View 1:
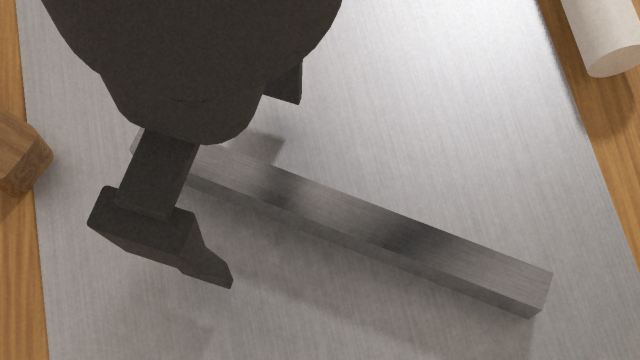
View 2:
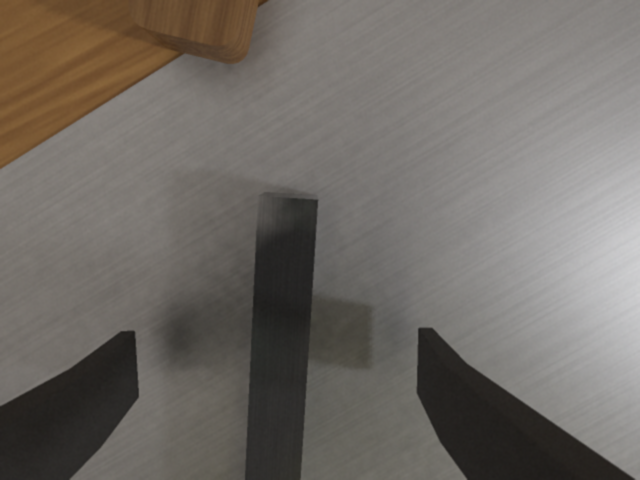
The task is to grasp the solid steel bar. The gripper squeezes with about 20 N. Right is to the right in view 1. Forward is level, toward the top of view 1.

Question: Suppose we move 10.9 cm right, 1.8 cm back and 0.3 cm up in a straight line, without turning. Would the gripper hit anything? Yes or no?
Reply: No
